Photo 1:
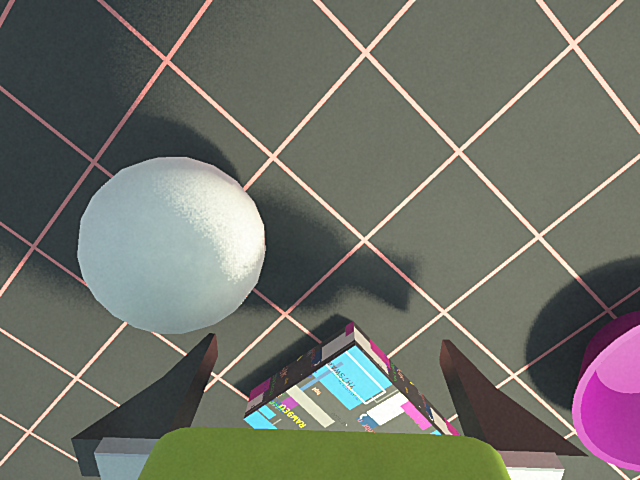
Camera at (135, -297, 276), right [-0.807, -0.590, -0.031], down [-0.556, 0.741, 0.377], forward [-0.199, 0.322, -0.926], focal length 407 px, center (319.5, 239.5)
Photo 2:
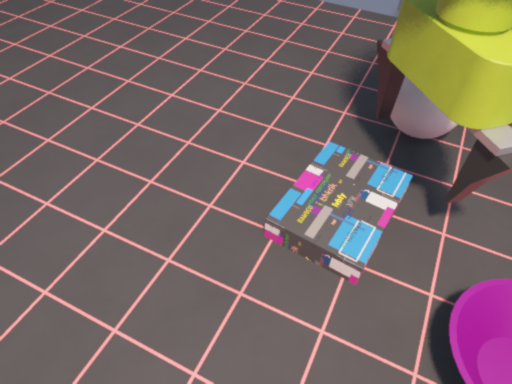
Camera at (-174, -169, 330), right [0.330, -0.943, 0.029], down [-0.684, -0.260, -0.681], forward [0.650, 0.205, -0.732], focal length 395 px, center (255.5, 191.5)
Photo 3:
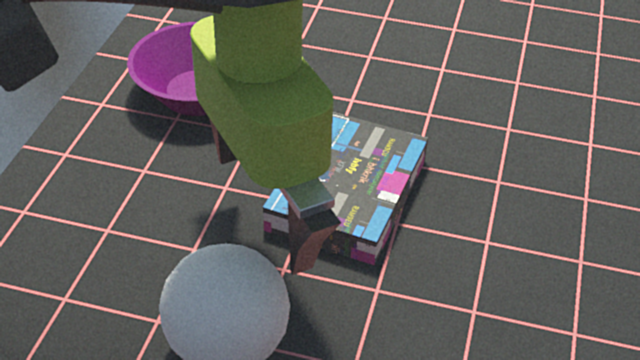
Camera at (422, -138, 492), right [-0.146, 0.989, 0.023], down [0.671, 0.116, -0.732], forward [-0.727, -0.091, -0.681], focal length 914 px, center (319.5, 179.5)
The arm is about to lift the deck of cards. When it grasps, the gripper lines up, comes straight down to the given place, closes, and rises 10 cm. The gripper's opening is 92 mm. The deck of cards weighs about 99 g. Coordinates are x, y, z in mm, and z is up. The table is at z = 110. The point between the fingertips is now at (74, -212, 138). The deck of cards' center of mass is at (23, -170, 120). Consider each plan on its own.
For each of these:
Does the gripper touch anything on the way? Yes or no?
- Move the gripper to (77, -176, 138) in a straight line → No
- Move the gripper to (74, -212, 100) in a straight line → Yes
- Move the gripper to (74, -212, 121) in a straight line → No
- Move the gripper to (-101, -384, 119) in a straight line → Yes
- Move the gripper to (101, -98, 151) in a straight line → No
